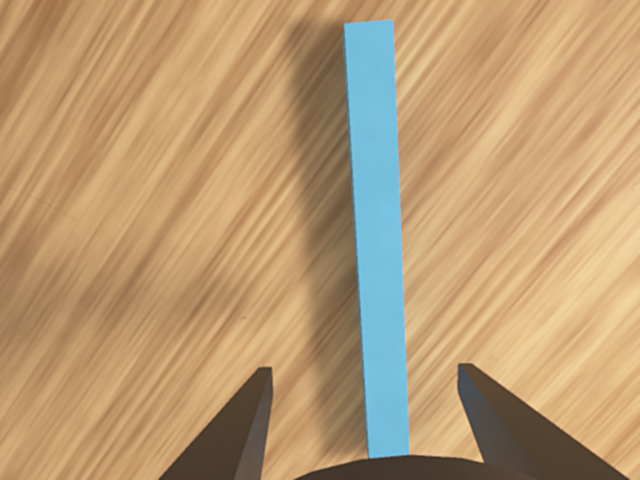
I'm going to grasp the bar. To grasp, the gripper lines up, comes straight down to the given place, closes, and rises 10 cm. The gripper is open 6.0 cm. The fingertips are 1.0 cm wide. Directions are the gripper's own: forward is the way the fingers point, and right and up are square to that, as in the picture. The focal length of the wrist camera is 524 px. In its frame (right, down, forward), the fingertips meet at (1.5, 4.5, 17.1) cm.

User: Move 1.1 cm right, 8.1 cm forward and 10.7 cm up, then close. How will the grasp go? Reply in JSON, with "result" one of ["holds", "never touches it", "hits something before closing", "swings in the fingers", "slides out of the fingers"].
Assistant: {"result": "holds"}

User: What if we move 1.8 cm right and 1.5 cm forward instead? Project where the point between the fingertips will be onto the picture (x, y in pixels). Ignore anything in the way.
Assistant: (412, 356)

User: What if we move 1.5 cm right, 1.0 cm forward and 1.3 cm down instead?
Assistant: (405, 397)

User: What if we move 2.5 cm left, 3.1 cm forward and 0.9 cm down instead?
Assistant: (295, 361)
